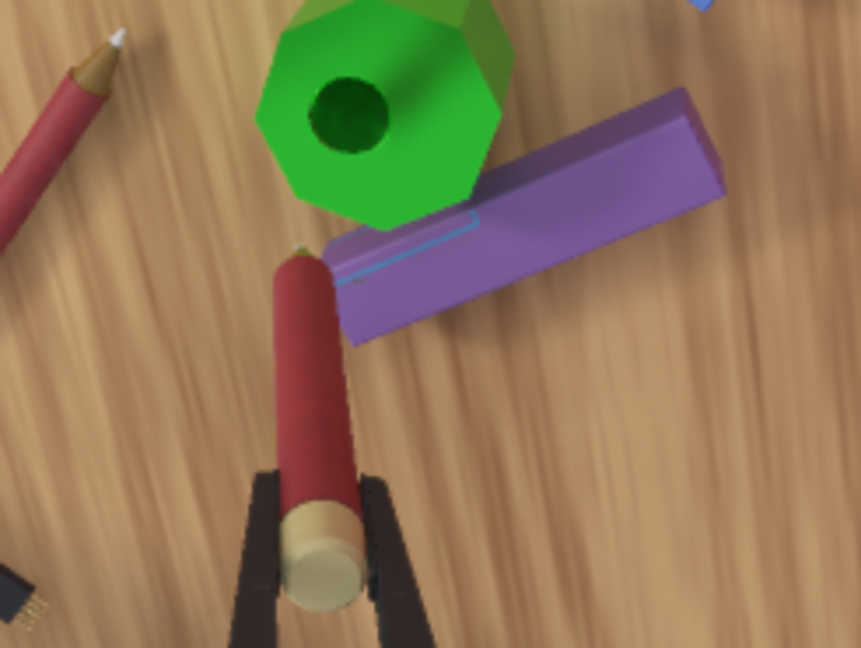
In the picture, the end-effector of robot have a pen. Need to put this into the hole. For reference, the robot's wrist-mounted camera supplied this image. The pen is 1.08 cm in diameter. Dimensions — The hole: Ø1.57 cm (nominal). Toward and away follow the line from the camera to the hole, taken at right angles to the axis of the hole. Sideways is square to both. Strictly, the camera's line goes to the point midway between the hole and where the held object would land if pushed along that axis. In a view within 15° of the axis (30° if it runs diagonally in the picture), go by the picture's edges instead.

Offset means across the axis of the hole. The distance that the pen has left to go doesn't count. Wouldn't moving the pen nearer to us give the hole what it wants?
Yes
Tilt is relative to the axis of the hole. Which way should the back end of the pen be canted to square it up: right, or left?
It should be canted left.
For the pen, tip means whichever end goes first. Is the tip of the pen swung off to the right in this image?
No.
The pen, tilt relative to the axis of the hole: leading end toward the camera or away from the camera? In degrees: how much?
away, 7°
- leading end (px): (300, 246)
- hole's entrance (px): (350, 116)
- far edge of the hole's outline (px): (334, 150)
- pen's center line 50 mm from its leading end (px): (310, 382)
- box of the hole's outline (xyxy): [310, 78, 390, 154]
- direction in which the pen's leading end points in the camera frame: [-0.04, -0.36, 0.93]
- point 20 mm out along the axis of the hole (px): (331, 154)
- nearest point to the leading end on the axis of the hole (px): (323, 171)
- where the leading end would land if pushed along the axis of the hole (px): (329, 186)
